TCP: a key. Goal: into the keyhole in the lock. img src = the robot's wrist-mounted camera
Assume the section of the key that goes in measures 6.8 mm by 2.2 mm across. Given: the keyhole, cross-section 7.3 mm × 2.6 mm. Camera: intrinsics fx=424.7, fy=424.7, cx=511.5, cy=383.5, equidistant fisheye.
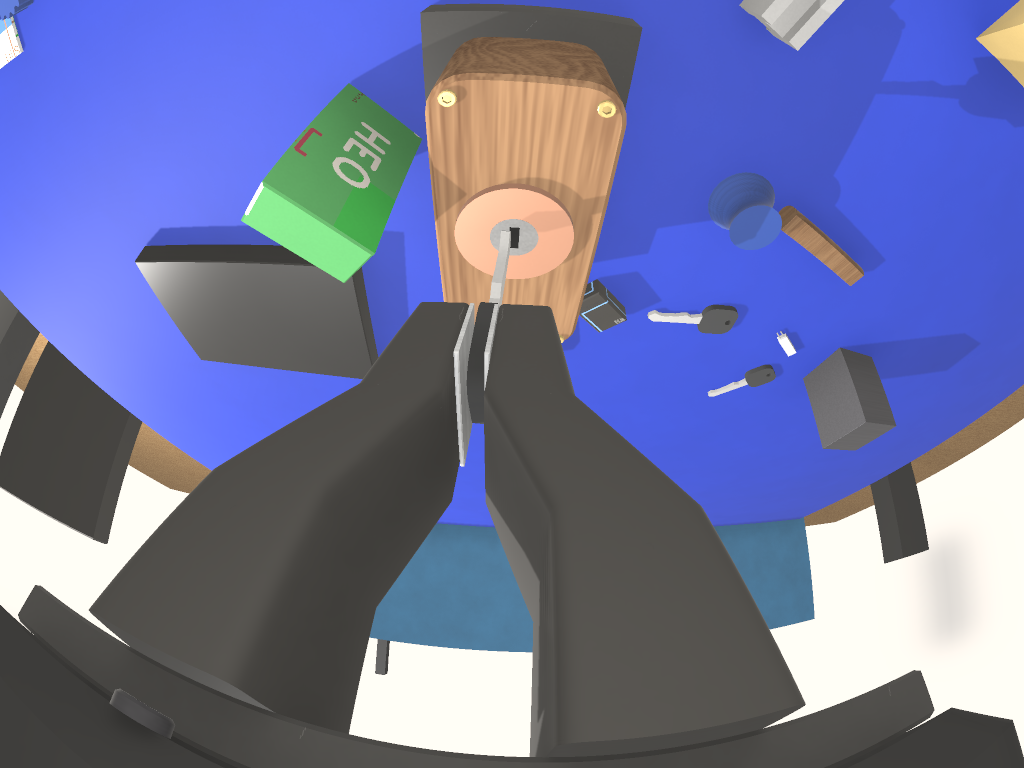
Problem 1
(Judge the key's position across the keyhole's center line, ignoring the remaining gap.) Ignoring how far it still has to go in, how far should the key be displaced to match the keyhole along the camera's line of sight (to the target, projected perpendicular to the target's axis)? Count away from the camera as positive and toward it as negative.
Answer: +2 mm
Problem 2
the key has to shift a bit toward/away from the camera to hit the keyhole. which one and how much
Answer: away, 2 mm
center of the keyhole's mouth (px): (514, 237)
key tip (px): (506, 233)
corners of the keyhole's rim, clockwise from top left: (509, 227), (519, 227), (518, 248), (508, 247)
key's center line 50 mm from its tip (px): (478, 405)
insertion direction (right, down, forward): [0.04, -0.86, 0.51]
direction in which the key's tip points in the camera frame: [0.10, -0.85, 0.51]
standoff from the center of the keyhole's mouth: 1 mm
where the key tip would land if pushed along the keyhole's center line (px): (507, 230)
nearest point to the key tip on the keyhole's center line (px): (513, 240)
